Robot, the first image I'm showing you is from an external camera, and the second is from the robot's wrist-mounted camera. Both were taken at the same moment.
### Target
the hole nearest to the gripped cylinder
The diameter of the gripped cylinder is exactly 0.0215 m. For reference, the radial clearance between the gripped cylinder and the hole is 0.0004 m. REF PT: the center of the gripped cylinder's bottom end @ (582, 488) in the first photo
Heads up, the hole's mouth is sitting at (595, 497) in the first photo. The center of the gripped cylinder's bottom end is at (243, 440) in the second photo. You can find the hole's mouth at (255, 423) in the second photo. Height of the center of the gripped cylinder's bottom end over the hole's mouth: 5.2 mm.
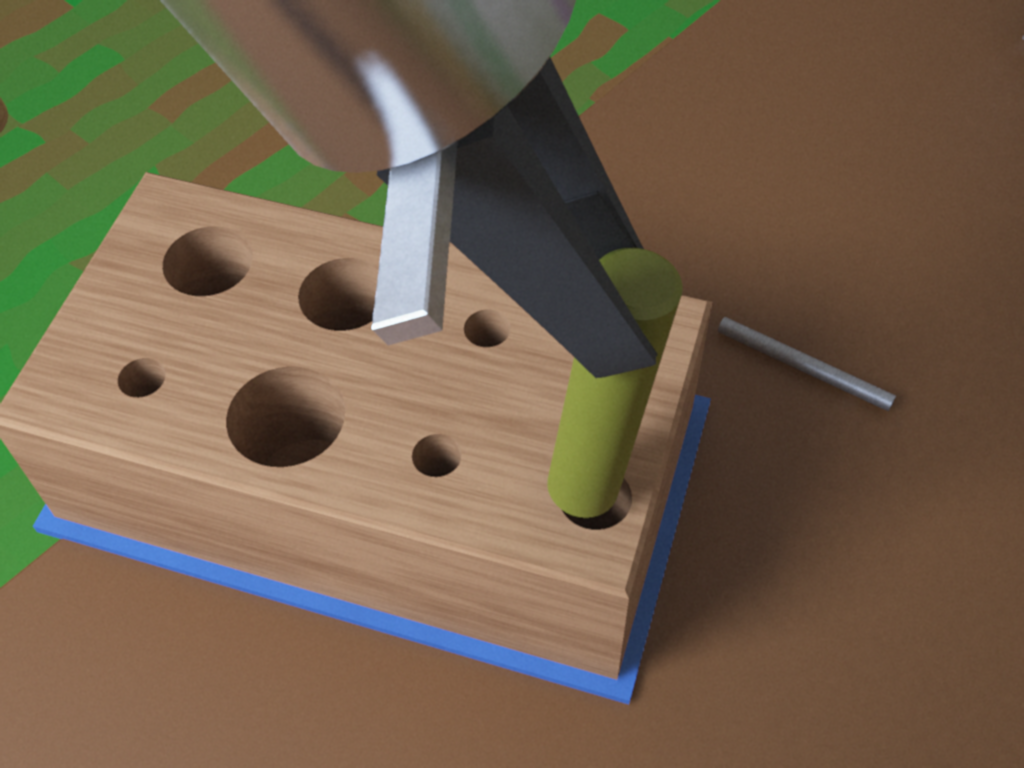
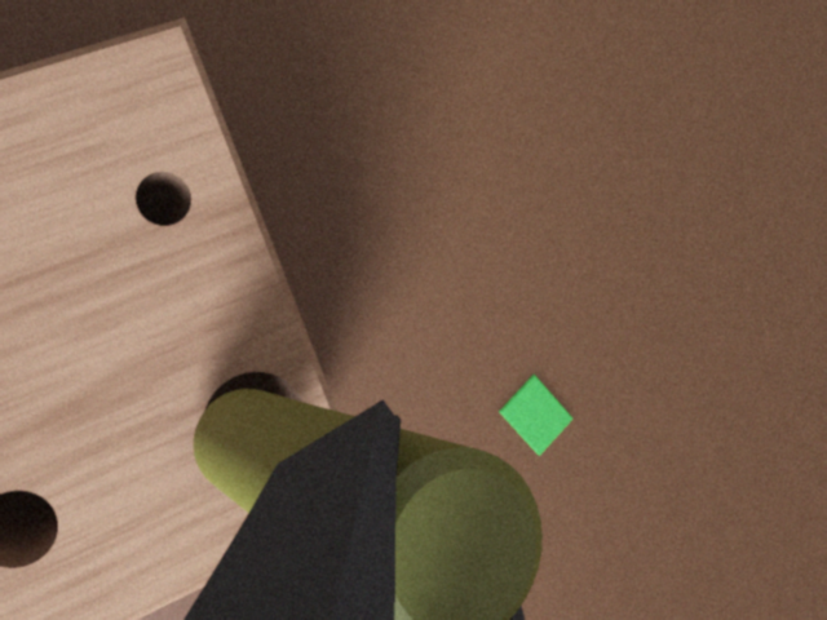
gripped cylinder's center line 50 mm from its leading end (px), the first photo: (606, 397)
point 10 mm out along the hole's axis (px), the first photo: (596, 480)
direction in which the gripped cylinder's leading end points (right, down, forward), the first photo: [-0.08, 0.55, 0.83]
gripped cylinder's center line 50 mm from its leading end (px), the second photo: (317, 477)
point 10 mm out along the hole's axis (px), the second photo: (263, 431)
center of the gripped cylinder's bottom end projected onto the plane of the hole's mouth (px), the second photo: (240, 435)
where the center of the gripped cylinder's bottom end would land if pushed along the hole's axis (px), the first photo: (581, 496)

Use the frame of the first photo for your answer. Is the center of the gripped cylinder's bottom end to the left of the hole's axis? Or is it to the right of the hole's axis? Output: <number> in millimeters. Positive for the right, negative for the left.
-4.1

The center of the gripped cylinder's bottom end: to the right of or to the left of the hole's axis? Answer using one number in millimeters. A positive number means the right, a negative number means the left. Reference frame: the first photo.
-4.1

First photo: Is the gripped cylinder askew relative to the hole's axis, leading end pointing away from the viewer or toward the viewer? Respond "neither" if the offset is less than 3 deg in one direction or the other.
neither

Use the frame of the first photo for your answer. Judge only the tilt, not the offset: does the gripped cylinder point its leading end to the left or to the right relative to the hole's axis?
left

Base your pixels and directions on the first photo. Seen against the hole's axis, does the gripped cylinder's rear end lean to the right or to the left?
right

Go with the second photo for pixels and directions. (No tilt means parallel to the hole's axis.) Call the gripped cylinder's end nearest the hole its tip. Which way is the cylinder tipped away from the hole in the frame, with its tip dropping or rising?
dropping
